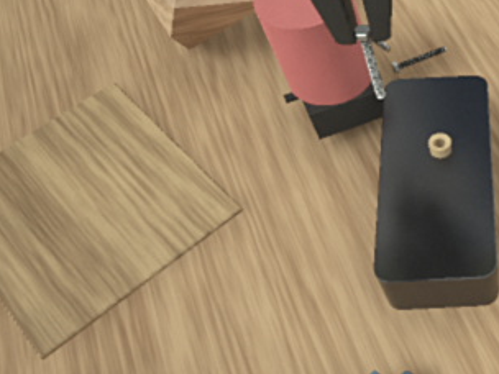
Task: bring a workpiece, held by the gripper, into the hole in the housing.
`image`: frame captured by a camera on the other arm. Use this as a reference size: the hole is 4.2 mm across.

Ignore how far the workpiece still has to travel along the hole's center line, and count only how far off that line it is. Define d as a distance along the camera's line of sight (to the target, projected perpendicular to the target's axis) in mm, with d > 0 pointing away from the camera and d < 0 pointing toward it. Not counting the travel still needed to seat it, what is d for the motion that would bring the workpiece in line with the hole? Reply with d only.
-7
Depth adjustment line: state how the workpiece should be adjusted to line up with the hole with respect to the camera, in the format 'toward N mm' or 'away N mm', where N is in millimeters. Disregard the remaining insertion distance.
toward 7 mm
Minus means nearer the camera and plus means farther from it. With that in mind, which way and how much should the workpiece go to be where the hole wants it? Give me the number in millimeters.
-7 mm
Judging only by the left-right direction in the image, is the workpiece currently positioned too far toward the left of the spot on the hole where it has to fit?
Yes
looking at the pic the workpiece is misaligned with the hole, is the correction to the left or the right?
to the right
